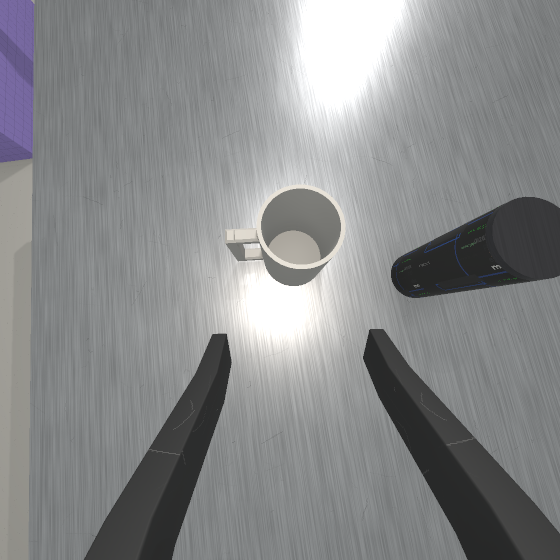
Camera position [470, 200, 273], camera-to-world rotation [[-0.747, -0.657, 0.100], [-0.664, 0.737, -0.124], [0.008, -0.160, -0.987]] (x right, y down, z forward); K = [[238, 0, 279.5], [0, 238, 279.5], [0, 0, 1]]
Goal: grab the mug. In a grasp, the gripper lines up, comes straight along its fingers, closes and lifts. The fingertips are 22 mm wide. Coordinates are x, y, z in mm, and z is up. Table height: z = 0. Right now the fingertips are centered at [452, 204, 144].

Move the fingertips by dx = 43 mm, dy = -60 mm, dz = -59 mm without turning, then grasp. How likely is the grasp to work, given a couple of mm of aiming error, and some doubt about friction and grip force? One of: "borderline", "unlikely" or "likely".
likely

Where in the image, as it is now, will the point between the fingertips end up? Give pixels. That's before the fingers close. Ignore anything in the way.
[300, 245]

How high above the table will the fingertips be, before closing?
85 mm

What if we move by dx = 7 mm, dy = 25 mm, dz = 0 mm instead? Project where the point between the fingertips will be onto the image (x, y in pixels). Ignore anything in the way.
[255, 374]

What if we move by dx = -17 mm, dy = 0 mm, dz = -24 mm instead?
[315, 361]

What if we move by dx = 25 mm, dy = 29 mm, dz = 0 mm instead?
[224, 357]

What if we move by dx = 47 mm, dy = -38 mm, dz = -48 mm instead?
[279, 259]

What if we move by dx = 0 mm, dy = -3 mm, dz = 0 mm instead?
[301, 342]

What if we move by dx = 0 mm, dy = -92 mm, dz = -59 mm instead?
[365, 251]

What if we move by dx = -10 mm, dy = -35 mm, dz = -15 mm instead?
[346, 309]

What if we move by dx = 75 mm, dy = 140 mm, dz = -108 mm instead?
[129, 393]
